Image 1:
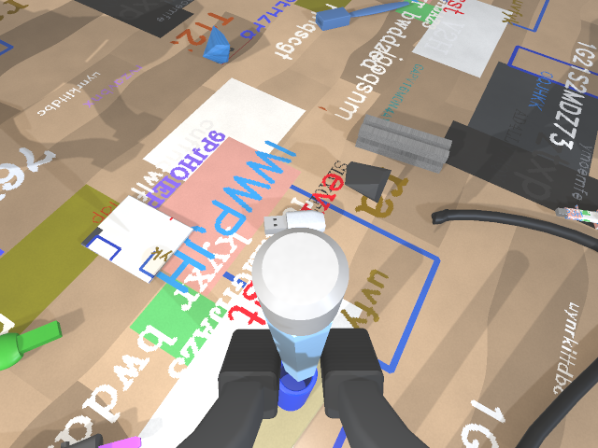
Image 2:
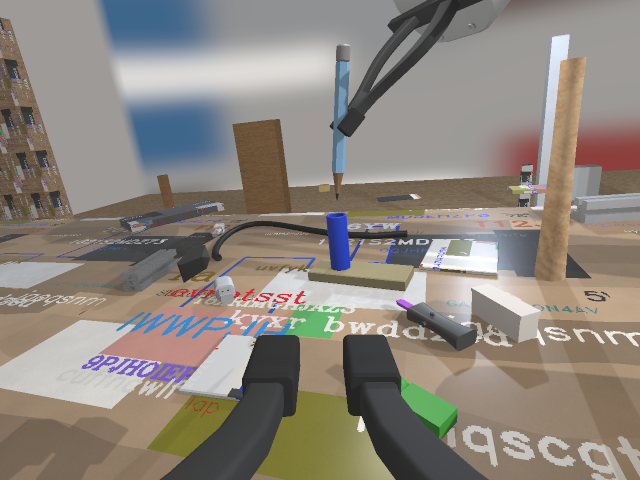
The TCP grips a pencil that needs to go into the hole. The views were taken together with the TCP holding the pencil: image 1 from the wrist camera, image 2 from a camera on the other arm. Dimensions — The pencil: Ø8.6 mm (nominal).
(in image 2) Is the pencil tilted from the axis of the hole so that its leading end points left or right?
Left
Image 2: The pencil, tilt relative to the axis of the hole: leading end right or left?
Left
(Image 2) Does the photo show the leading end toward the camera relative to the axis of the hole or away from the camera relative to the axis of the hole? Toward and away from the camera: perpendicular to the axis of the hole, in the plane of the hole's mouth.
Away
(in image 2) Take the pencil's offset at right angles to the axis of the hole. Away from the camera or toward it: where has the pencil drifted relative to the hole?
Away from it
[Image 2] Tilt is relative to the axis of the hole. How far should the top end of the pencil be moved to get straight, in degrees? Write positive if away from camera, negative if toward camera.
+2°
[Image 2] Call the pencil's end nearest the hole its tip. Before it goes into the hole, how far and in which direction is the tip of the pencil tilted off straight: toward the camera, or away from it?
2° away from the camera
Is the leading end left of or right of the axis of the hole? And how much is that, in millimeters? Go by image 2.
Right, 1.5 mm
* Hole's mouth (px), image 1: (296, 372)
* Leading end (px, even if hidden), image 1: (300, 371)
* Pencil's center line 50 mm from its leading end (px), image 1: (300, 346)
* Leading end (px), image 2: (337, 199)
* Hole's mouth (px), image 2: (336, 215)
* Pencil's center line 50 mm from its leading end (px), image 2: (340, 124)
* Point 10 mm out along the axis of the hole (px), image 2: (335, 201)
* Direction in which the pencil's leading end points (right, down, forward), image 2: [-0.02, 0.94, 0.35]
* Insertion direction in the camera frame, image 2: [0.10, 0.95, 0.31]
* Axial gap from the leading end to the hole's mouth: 10.4 mm
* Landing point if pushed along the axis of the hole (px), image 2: (338, 214)
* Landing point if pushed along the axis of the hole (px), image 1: (298, 378)
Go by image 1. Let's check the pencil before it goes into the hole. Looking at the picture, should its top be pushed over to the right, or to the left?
Right
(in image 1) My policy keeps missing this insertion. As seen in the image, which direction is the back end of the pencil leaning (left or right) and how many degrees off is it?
Left, 4 degrees
